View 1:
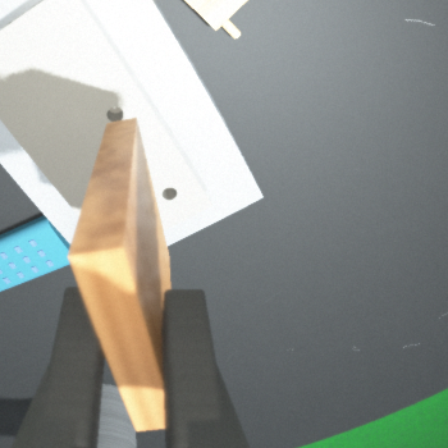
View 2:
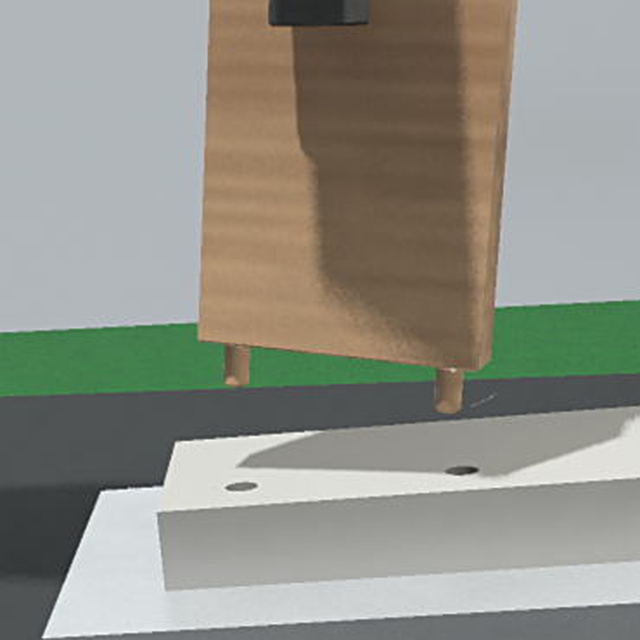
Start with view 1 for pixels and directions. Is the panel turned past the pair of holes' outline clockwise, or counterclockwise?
clockwise
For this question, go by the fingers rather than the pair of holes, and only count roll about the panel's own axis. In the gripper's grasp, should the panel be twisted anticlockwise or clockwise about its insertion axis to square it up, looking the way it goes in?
Clockwise
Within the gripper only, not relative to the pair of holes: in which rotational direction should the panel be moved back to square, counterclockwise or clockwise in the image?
Clockwise
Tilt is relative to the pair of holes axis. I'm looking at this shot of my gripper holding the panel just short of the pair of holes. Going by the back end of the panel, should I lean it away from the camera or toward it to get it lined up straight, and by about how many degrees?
Away from the camera, 7°
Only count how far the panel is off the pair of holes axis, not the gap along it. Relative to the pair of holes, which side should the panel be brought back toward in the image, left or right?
Right
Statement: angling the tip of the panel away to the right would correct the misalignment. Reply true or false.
false
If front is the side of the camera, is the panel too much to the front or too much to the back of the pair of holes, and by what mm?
Too much to the back, 1.8 mm.
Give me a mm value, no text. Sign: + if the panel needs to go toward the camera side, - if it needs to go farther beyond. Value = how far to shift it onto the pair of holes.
1.8
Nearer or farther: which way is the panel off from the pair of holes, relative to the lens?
Farther
